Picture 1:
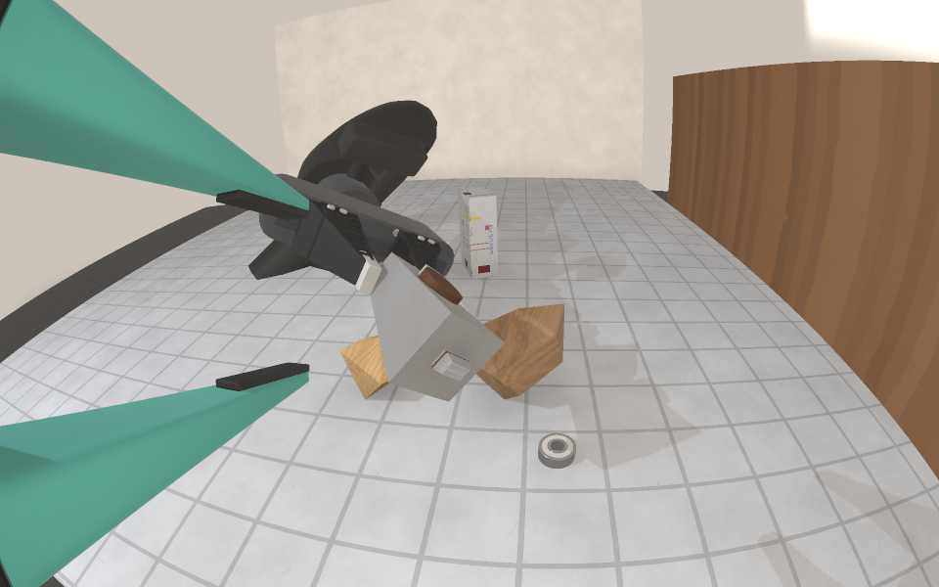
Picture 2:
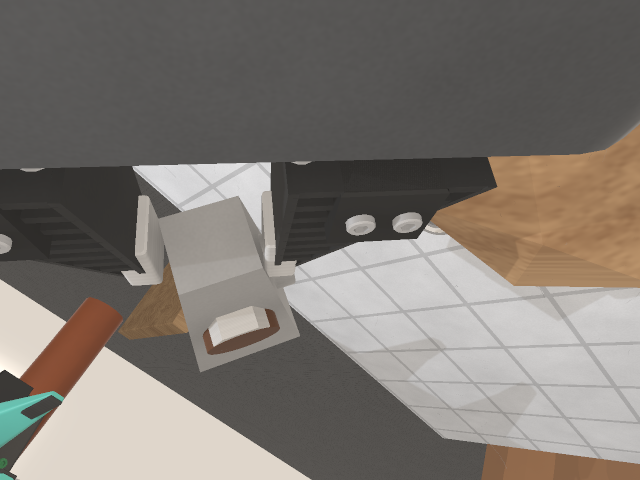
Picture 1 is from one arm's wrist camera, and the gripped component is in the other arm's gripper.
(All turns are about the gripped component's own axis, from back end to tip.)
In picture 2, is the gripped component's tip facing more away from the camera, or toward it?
away
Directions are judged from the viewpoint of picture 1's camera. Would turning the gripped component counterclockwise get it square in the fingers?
yes
